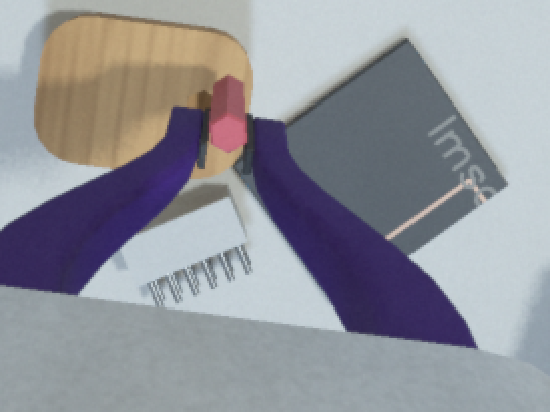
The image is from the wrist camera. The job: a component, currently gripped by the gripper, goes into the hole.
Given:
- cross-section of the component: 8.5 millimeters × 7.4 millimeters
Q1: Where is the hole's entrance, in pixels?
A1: (202, 107)

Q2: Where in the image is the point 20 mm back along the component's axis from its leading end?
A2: (228, 110)

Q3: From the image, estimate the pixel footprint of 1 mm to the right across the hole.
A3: 3.8

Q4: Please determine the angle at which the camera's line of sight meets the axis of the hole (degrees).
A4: 12

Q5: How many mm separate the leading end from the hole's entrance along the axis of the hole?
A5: Unclear when looking along the axis: about 5 to 28 mm. A side view would help.

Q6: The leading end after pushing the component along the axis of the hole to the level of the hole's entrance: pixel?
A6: (227, 83)

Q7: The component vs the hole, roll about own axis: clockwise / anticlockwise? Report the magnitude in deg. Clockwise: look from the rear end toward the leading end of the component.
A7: 10 degrees anticlockwise

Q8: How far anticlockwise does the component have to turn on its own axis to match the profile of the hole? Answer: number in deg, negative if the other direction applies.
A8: -10

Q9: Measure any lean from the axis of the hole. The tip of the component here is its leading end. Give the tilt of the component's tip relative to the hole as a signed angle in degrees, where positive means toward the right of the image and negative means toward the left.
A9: +2°

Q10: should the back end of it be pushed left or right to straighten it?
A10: right

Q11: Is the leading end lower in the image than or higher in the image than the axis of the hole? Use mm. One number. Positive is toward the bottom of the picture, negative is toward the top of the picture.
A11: -6

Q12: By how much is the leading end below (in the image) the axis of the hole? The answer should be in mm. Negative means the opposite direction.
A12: -6
